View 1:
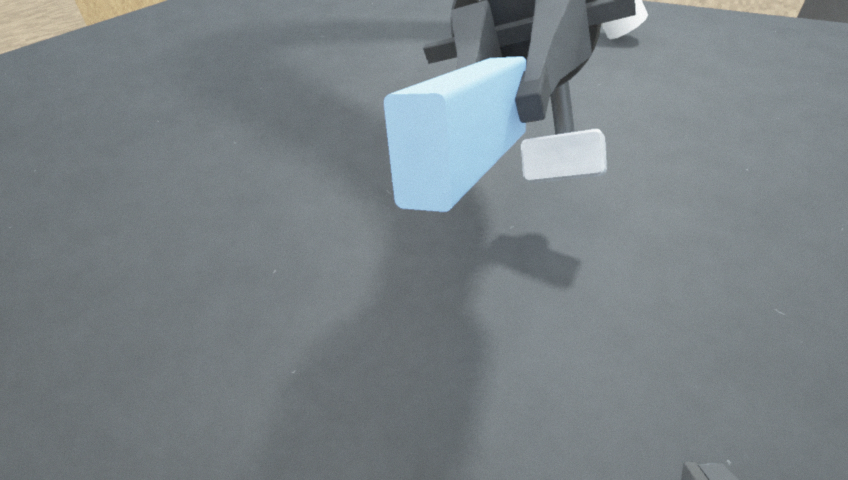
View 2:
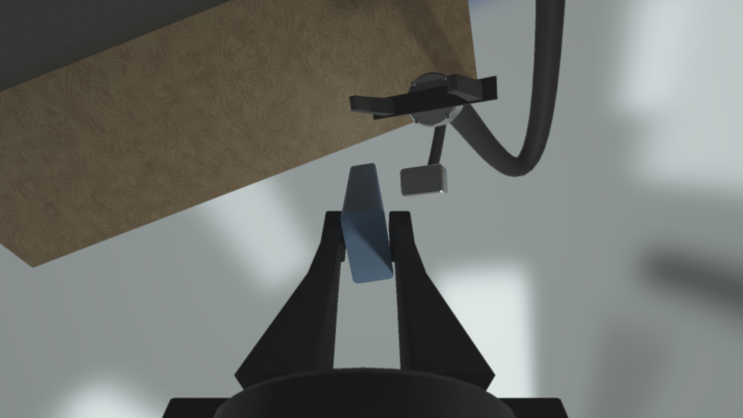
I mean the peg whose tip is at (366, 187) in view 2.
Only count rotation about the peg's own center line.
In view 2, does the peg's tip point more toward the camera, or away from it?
away
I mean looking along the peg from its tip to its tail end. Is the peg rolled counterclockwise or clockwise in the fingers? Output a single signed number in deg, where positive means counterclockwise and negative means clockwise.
-9
